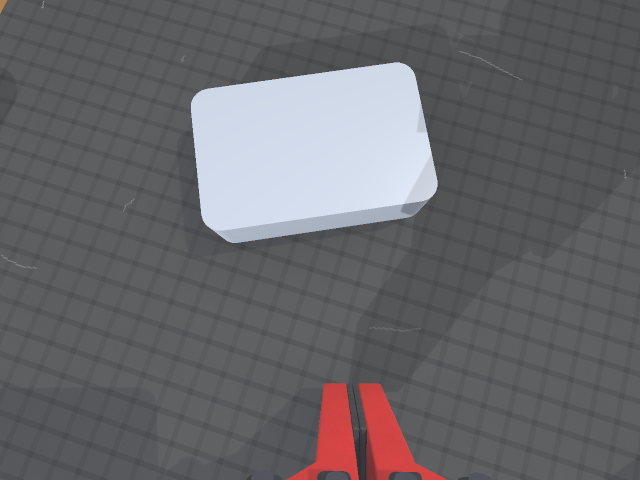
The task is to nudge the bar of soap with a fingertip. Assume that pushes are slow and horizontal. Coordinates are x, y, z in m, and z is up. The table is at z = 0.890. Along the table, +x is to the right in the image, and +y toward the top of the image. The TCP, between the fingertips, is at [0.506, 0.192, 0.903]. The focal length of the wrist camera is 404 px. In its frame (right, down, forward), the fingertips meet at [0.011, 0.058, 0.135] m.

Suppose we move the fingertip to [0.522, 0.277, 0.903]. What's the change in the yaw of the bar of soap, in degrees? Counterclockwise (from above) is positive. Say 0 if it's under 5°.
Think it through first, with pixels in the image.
The push goes from [351, 411] to [393, 170].
In the image, it goes mostly up.
The center of mass is at [312, 156].
The push's line passes right of the center of mass.
Pushing up, right of the center of mass, turns it counterclockwise.
Answer: 28
